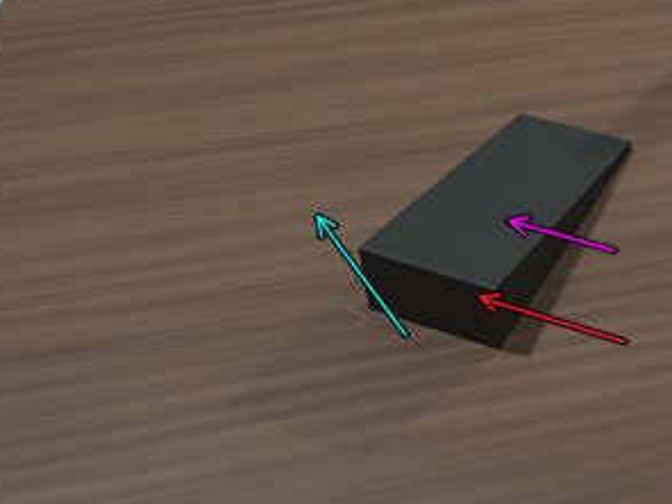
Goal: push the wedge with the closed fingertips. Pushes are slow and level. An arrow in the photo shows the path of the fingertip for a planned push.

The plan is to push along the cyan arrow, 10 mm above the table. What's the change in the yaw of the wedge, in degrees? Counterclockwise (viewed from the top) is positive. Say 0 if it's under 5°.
-26
